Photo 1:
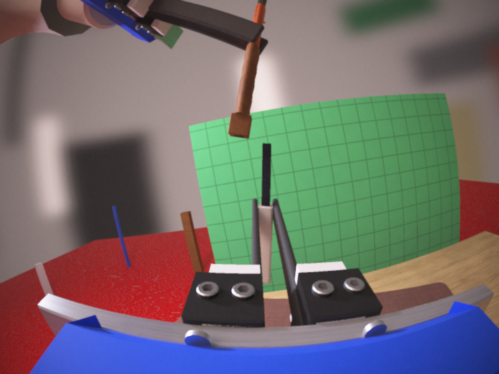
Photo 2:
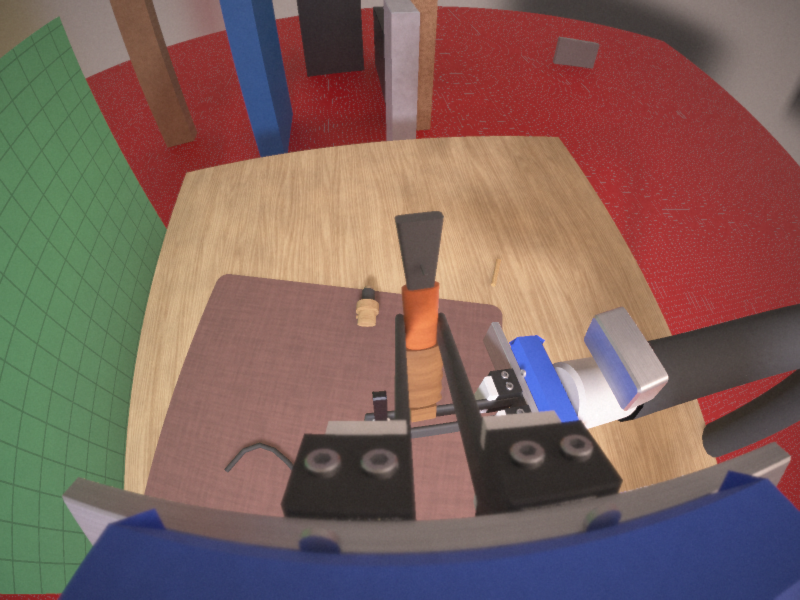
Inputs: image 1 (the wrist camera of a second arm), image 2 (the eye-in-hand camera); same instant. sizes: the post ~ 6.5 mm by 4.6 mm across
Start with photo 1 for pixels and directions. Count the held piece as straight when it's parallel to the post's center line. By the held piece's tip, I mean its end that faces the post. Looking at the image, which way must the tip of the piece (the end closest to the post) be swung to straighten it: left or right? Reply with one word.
right
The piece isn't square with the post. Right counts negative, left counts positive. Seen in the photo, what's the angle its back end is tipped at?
-8.0°
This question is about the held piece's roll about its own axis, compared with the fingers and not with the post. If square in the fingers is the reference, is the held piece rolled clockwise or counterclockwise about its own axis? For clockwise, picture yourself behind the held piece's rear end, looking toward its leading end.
Counterclockwise
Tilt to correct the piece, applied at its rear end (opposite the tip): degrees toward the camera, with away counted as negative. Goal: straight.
2.0°
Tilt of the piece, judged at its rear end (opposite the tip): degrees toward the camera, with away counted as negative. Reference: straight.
-2.0°
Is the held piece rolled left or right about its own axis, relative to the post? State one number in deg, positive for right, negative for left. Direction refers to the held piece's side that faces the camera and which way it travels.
2.5
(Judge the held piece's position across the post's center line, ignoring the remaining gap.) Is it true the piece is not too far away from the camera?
Yes
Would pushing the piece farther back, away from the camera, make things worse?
No
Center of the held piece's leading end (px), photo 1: (238, 136)
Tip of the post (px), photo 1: (266, 143)
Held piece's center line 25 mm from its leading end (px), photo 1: (247, 84)
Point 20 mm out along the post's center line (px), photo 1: (267, 105)
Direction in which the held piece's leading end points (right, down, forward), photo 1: [-0.15, 0.98, 0.09]
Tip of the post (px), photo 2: (379, 394)
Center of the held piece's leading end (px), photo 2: (421, 412)
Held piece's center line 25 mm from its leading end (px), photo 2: (421, 376)
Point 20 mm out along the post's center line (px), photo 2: (378, 371)
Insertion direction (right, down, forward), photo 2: [-0.02, 0.68, 0.73]
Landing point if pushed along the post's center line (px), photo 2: (421, 414)
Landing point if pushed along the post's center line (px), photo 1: (238, 141)
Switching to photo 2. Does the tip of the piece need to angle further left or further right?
Further left
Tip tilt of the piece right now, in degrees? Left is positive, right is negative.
-3.8°
